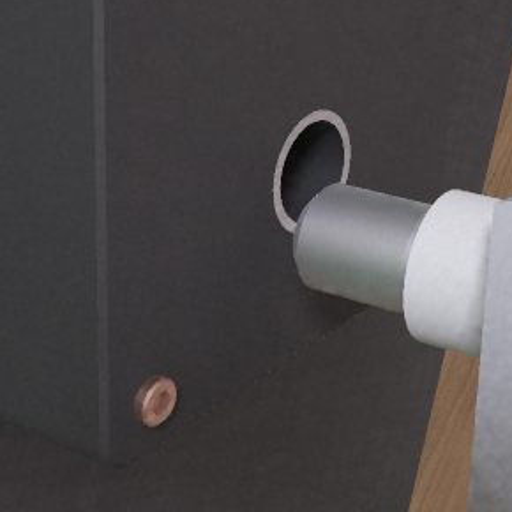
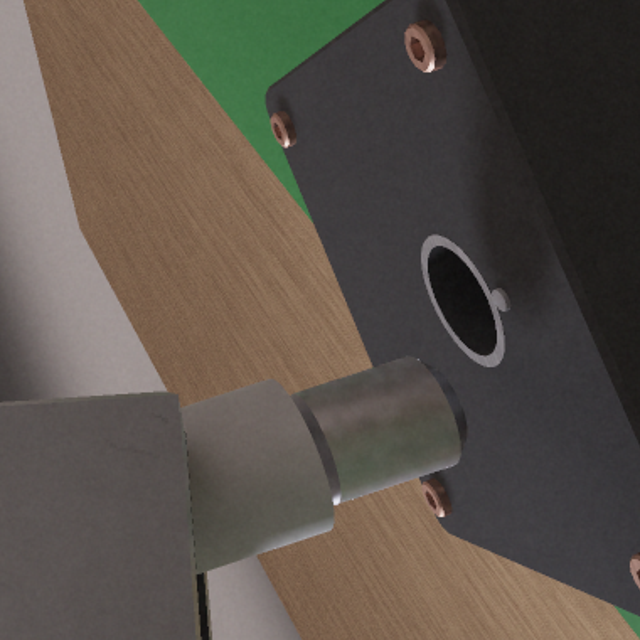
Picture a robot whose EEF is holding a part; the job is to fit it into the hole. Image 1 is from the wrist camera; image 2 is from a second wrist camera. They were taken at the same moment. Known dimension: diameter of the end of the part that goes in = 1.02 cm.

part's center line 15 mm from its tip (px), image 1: (451, 267)
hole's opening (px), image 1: (313, 171)
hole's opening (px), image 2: (461, 300)
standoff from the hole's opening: 6.1 mm

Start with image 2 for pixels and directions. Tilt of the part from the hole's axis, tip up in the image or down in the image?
down
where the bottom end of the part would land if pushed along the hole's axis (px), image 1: (264, 217)
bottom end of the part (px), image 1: (314, 232)
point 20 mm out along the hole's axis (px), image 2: (261, 377)
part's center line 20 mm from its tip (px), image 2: (234, 474)
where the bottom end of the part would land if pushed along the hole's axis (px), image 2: (507, 380)

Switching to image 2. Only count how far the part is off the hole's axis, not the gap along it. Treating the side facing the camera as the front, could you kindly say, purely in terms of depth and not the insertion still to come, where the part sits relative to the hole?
In front of it

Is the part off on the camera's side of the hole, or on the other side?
the camera's side
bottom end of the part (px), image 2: (445, 405)
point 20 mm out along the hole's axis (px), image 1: (480, 214)
